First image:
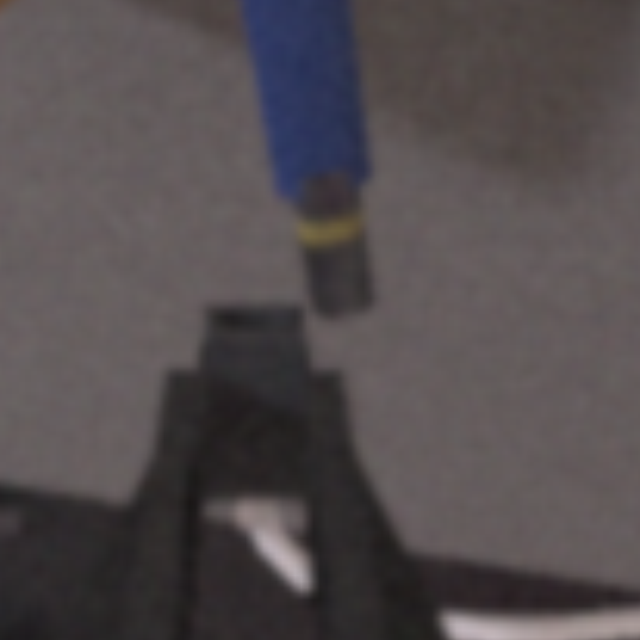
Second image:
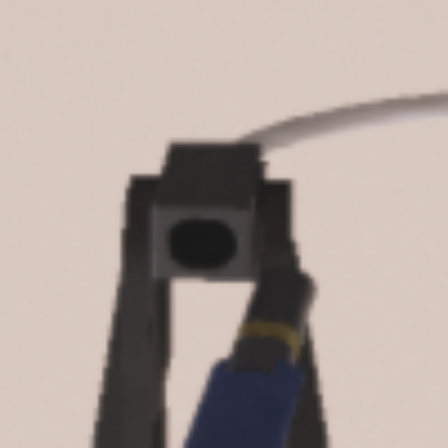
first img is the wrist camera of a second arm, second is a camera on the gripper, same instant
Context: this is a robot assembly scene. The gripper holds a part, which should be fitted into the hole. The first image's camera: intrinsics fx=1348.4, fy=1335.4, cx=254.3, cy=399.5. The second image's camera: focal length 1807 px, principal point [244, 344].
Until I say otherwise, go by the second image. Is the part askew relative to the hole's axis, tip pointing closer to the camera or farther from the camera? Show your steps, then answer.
If it were straight, the part would be seen about 24° from end-on
It's seen about 39° from end-on
Its rear end leans 39 - 24 = 15° farther from the camera, so its tip points closer to the camera
So: closer

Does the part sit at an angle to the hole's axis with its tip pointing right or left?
right

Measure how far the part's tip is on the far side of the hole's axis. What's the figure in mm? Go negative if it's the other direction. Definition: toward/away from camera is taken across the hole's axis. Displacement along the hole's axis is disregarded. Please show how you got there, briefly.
The second image: tip at [286, 284], hole at [202, 244]
The first image: tip at [343, 304], hole at [254, 318]
Let g be the gap along the axis, d the offset away from the second image's camera, and s the offset to the right in the second image
s ≈ 11.1 mm
In the second image it looks 2.9 mm out along the axis: 0.39 g + 0.92 d - 0.06 s = 2.9
In the first image it looks 1.7 mm out along the axis: 0.92 g - 0.39 d - 0.04 s = 1.7
Solving: g = 3.4 mm, d = 2.4 mm
So: 2.4

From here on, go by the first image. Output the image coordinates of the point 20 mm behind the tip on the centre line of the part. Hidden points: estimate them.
[321, 163]

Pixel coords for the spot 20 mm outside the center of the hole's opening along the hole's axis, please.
[254, 164]

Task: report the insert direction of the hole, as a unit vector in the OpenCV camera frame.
[0.00, 0.89, 0.45]

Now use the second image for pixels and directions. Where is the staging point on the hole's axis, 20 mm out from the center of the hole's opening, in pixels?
[189, 310]

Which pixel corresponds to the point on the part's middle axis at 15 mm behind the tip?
[261, 360]

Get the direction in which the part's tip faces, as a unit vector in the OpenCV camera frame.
[0.22, -0.62, 0.75]

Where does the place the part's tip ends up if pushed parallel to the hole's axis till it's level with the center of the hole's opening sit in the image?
[287, 273]

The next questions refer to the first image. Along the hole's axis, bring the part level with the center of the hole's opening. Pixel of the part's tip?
[342, 329]
